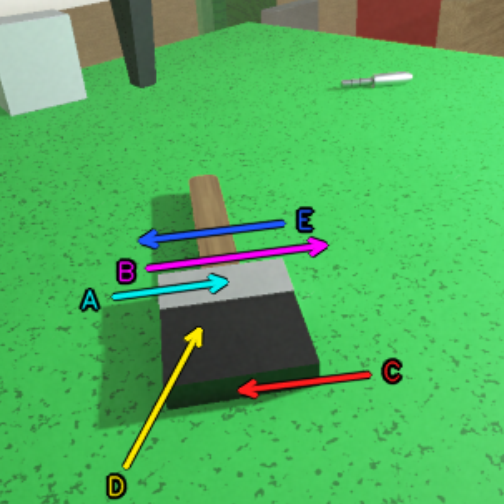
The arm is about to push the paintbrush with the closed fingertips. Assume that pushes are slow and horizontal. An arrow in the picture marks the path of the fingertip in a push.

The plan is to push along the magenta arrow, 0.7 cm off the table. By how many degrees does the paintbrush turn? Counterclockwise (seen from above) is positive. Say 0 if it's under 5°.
-46
